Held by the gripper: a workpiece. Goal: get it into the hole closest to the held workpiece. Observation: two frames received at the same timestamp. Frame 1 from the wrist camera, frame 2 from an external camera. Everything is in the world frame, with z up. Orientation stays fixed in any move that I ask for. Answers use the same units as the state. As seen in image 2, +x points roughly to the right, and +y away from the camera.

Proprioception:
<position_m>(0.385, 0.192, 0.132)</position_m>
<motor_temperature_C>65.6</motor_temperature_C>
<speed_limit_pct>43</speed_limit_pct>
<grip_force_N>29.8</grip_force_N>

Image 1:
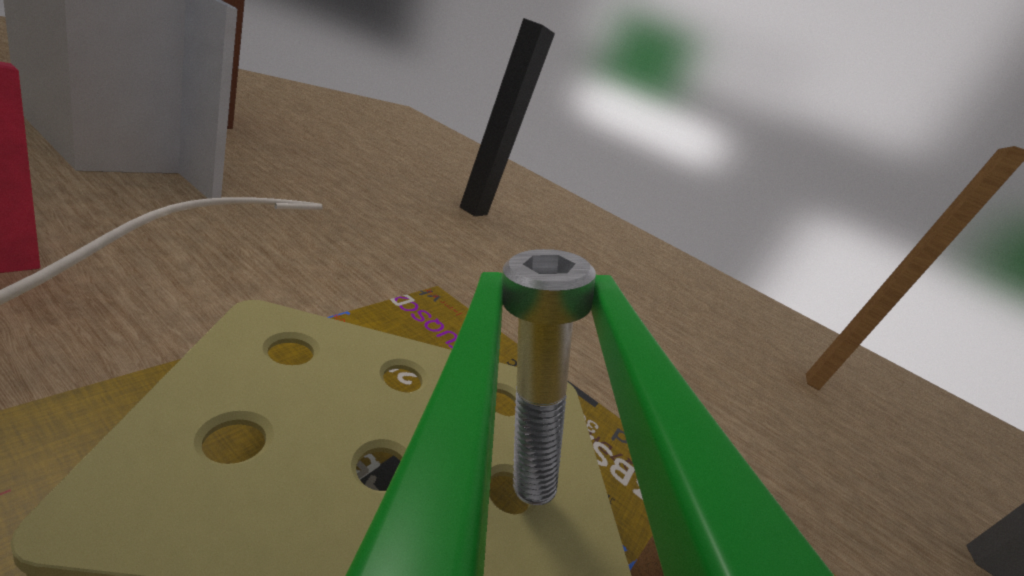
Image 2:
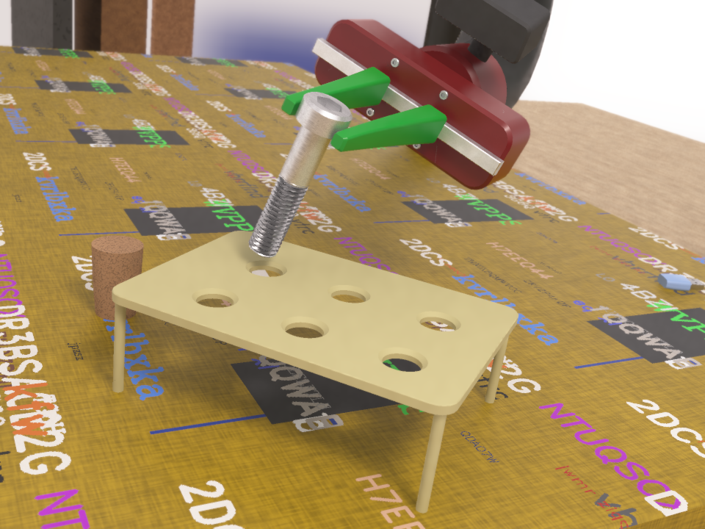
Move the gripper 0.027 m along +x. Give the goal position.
(0.412, 0.192, 0.132)
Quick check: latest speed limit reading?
43%
